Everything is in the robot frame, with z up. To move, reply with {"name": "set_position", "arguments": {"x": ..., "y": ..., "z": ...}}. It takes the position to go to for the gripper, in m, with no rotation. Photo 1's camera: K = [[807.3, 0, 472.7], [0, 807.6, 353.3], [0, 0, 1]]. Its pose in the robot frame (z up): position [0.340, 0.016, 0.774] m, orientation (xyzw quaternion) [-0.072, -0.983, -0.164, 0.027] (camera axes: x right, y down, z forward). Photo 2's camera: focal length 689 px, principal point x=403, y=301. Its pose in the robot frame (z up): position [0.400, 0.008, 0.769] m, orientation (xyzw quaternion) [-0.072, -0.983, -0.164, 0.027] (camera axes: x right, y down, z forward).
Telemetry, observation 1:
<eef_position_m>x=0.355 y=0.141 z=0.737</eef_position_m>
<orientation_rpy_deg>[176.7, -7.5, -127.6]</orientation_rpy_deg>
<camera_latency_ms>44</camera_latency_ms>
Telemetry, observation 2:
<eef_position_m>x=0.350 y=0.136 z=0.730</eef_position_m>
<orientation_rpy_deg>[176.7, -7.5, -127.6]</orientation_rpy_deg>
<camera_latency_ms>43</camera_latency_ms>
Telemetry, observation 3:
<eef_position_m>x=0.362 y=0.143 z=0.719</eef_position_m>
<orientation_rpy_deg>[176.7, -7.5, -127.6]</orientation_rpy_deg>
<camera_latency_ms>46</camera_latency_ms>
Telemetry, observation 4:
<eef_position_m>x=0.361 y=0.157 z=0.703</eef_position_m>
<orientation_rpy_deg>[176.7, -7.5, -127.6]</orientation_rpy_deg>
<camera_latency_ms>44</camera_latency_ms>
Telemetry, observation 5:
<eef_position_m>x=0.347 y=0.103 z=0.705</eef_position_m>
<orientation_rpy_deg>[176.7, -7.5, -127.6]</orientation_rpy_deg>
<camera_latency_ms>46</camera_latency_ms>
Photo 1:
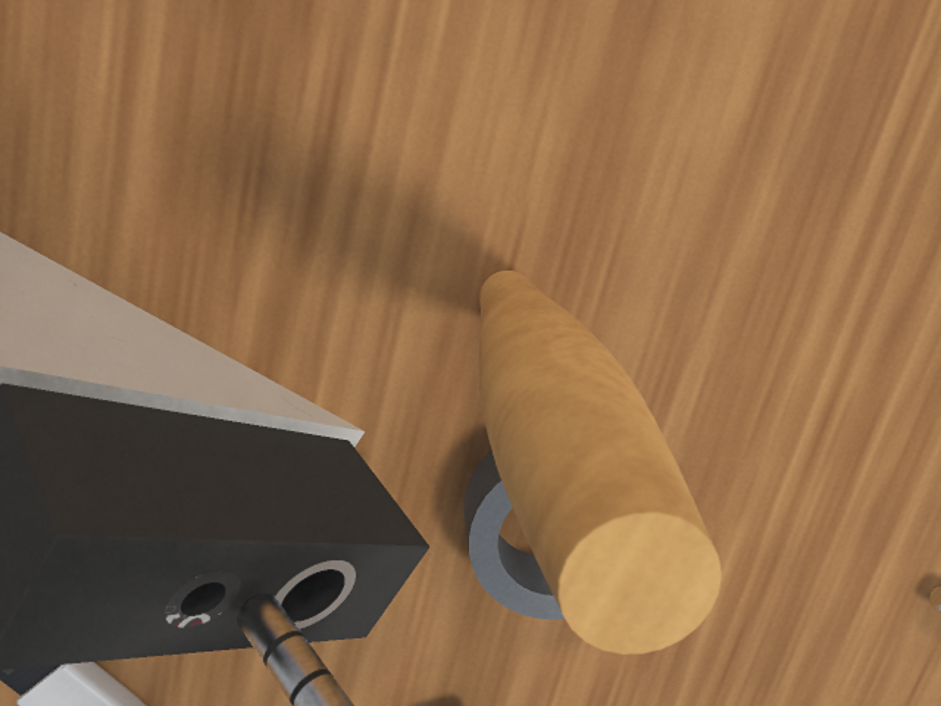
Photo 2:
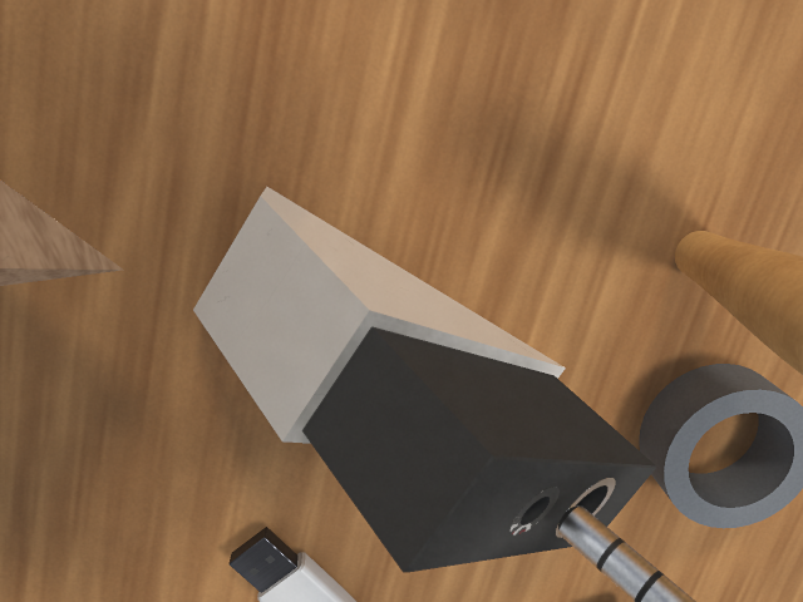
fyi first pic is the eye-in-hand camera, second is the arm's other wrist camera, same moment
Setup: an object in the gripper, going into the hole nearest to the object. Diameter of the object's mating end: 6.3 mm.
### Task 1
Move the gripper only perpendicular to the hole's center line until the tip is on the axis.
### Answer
{"name": "set_position", "arguments": {"x": 0.352, "y": 0.100, "z": 0.709}}
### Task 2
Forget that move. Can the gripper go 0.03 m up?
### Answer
{"name": "set_position", "arguments": {"x": 0.347, "y": 0.103, "z": 0.735}}
